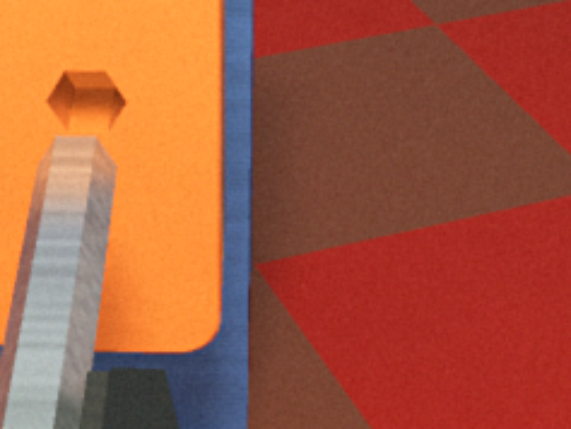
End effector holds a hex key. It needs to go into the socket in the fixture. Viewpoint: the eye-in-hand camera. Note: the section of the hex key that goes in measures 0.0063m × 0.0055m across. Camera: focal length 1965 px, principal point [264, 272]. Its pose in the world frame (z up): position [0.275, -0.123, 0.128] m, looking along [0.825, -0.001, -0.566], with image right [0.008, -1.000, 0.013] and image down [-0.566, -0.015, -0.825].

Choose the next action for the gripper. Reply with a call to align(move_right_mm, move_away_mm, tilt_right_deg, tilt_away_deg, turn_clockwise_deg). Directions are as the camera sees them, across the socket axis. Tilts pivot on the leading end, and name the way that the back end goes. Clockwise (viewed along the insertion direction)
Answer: align(-0.1, 0.1, 0, 0, 0)
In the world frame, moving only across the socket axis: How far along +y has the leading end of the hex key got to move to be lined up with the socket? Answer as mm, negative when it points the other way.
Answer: 0.2
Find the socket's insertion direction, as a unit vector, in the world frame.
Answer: [1.00, 0.00, 0.00]
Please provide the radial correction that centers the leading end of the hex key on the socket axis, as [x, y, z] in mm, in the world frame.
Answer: [0.0, 0.2, -0.1]
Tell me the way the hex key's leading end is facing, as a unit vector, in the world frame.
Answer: [1.00, 0.00, 0.00]
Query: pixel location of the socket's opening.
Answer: [86, 101]
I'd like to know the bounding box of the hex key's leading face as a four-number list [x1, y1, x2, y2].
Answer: [40, 133, 115, 193]
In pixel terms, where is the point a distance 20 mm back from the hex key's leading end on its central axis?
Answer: [54, 309]
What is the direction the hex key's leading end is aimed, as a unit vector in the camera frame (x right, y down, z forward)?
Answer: [0.00, -0.56, 0.83]
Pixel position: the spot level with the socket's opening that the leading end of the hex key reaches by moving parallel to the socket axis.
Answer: [88, 101]
